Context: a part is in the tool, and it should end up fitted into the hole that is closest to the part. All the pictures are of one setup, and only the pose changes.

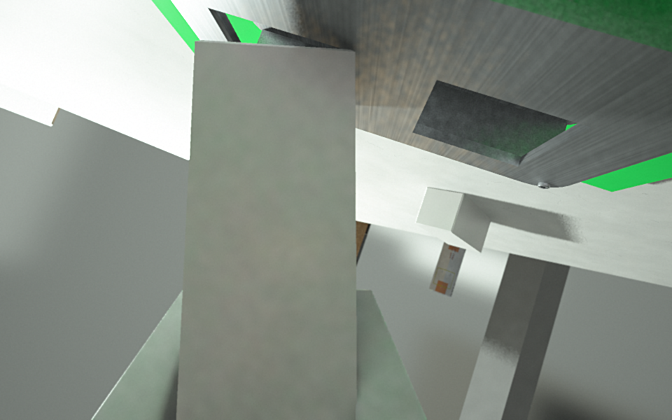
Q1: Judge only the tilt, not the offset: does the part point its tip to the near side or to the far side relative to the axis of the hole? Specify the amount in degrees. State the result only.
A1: far side, 6°

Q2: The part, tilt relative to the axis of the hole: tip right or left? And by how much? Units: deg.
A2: left, 18°

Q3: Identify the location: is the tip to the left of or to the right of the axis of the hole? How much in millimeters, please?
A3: left, 2 mm

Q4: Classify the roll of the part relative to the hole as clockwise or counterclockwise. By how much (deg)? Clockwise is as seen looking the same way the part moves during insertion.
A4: clockwise, 9°

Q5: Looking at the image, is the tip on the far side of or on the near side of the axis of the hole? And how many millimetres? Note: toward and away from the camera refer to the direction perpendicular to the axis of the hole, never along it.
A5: near side, 6 mm
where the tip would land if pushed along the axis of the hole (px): (289, 58)

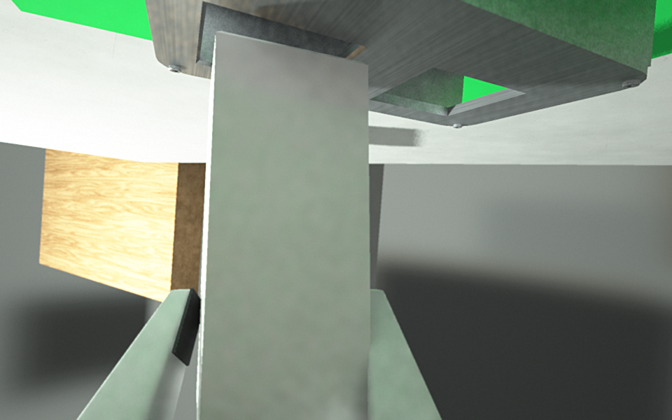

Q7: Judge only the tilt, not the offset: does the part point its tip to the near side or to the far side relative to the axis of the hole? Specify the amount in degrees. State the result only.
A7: far side, 8°

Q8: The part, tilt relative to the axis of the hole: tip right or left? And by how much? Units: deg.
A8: left, 3°

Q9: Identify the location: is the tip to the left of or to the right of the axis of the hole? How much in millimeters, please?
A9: right, 3 mm

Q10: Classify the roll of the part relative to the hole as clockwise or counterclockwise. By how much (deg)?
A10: counterclockwise, 2°

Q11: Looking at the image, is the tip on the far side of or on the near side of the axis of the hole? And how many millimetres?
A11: far side, 1 mm
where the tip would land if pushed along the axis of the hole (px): (282, 58)

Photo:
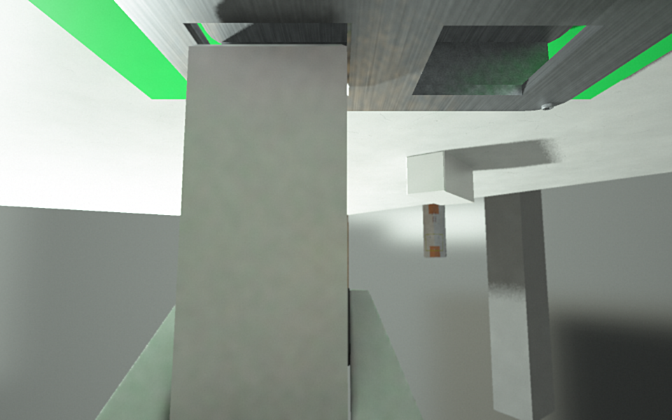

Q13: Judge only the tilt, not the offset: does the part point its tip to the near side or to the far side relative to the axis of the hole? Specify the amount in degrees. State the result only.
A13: 0°

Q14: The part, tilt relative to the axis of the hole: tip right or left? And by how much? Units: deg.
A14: 0°

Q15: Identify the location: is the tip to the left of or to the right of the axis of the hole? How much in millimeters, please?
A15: 0 mm

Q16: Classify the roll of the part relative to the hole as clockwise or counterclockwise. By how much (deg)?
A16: 0°

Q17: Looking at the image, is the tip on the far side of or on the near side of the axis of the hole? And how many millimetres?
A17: 0 mm
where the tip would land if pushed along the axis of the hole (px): (281, 66)

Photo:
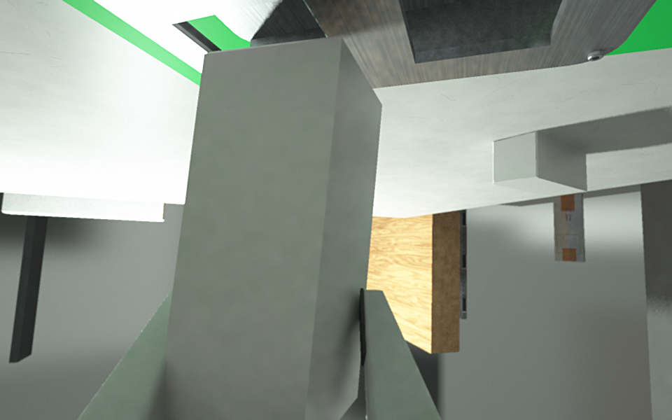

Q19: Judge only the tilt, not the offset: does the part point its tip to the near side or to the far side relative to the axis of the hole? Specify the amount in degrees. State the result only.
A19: near side, 1°

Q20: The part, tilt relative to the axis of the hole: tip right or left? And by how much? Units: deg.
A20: right, 3°

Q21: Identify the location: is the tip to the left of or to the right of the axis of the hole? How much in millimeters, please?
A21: right, 10 mm

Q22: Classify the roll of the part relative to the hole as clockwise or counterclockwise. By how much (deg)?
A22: counterclockwise, 1°

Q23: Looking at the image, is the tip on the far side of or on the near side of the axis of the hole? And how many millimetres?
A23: near side, 10 mm
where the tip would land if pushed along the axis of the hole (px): (305, 38)

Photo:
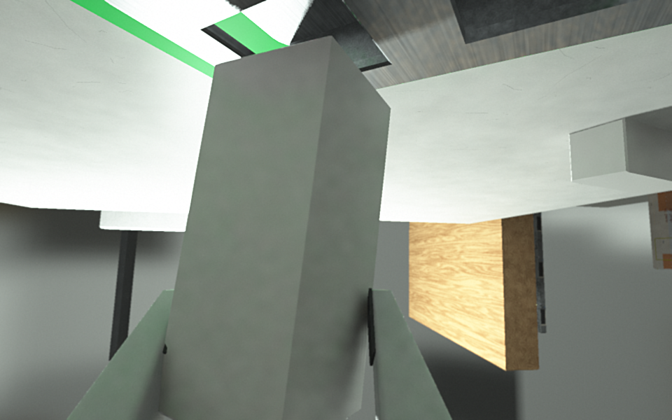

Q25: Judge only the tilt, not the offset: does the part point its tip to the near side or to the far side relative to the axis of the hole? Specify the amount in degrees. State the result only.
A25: far side, 1°

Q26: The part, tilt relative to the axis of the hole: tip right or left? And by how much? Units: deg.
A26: right, 5°

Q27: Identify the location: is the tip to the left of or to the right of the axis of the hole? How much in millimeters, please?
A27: right, 2 mm

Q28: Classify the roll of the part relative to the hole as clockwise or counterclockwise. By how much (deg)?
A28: clockwise, 1°

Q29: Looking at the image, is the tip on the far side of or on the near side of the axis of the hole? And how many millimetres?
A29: far side, 3 mm
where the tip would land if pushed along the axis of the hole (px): (310, 55)

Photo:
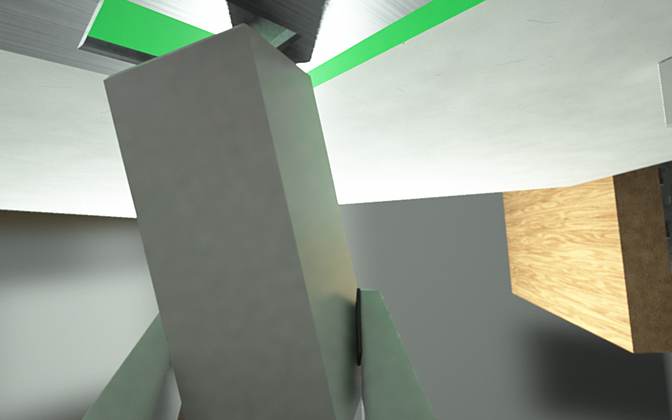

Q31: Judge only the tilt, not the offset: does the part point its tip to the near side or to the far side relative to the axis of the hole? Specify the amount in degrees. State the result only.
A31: near side, 3°

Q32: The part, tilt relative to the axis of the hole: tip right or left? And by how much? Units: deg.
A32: left, 10°

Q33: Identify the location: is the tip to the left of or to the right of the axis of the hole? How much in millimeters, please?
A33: right, 7 mm

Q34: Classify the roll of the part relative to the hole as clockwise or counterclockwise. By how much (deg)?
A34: clockwise, 28°

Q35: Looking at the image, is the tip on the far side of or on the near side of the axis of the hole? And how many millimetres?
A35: far side, 3 mm
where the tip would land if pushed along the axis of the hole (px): (219, 52)

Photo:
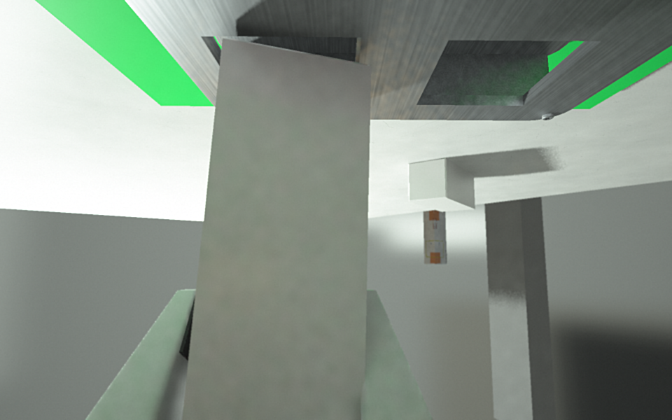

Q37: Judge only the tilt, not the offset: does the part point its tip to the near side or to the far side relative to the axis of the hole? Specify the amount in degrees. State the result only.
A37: far side, 3°

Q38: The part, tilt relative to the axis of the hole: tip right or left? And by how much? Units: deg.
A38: right, 2°

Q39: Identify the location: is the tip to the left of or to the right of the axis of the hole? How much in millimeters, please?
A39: 0 mm

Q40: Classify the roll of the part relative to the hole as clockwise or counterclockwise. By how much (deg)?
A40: clockwise, 15°

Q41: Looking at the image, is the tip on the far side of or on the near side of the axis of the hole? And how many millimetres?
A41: 0 mm
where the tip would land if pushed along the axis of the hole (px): (292, 77)

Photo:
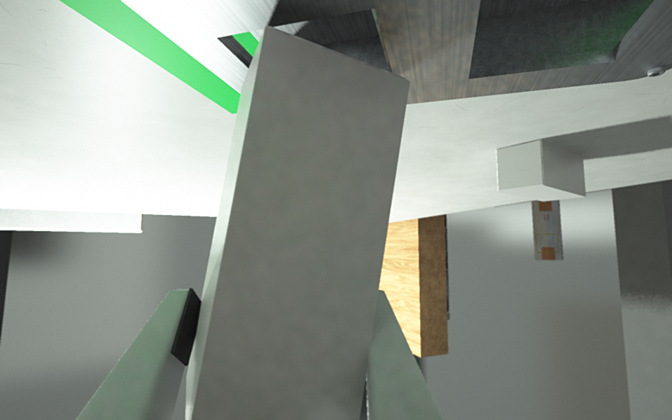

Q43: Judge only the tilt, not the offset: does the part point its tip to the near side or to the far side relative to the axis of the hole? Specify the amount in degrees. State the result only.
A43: near side, 2°

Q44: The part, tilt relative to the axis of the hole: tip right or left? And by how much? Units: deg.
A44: right, 9°

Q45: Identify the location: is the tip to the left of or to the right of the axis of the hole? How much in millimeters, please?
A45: 0 mm

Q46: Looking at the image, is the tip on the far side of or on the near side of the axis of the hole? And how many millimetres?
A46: 0 mm
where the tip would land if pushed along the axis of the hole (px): (318, 66)
